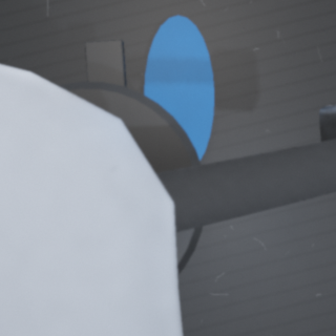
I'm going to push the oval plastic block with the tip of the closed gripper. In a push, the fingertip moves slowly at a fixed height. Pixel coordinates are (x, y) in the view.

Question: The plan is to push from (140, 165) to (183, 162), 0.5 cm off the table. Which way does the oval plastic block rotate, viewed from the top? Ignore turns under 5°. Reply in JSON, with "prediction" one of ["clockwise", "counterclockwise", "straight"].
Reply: {"prediction": "counterclockwise"}
